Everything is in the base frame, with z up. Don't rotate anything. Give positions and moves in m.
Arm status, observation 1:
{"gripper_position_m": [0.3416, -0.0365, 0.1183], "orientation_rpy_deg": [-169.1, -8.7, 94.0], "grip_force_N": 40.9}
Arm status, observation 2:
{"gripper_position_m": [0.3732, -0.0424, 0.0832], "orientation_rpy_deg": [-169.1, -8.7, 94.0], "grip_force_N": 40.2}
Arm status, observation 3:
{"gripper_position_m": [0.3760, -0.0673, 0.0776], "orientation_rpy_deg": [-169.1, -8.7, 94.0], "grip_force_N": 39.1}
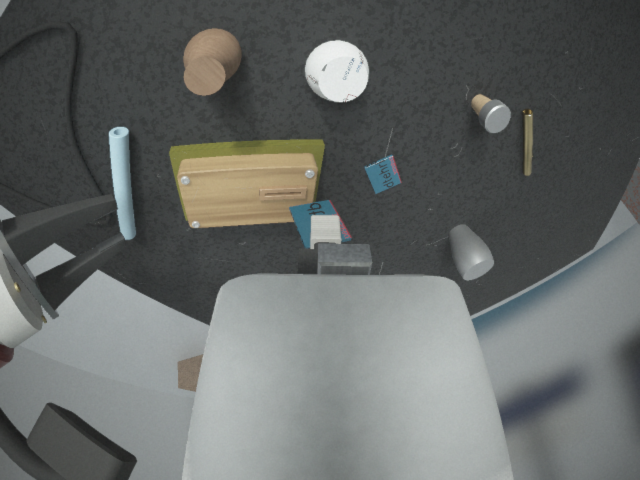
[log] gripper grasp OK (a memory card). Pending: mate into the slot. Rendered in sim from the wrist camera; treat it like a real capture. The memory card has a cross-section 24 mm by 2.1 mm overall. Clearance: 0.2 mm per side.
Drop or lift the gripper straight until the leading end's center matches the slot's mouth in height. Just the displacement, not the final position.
[0.0000, 0.0000, -0.0301]
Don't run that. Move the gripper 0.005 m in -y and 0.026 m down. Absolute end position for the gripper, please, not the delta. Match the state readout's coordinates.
[0.3760, -0.0723, 0.0516]
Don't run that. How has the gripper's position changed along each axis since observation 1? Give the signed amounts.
[0.0344, -0.0308, -0.0407]
